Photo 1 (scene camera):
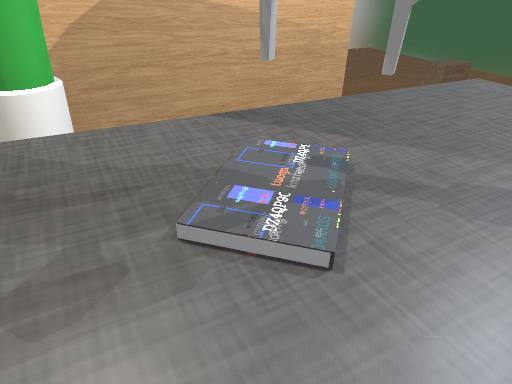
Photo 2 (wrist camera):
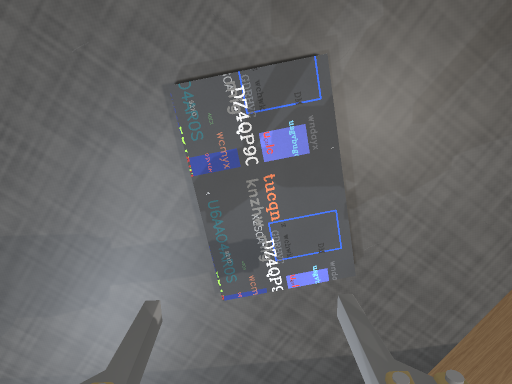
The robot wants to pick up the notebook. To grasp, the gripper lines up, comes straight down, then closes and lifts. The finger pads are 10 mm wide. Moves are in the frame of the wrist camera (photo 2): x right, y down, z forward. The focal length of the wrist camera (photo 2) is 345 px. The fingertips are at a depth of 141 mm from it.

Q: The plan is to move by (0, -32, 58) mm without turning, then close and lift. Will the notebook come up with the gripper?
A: No.

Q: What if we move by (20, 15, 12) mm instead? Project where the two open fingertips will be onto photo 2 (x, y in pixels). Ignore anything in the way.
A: (215, 336) and (376, 330)

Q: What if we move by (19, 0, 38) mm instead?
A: (217, 285) and (355, 281)

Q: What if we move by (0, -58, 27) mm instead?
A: (176, 171) and (324, 168)
